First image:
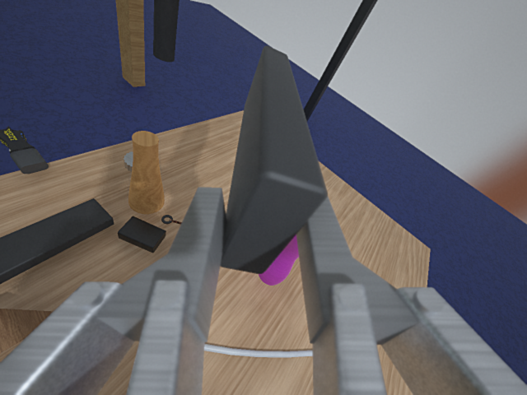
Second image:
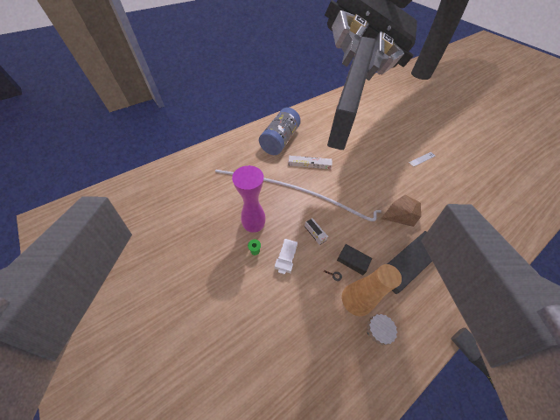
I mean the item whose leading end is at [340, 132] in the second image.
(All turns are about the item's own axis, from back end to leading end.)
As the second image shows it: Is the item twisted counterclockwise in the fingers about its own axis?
Yes
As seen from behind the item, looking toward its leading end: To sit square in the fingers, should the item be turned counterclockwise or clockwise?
Counterclockwise
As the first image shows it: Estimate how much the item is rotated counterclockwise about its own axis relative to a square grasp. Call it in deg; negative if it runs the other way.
-20
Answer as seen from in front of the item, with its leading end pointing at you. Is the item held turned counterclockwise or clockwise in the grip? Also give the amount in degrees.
Counterclockwise, 20 degrees
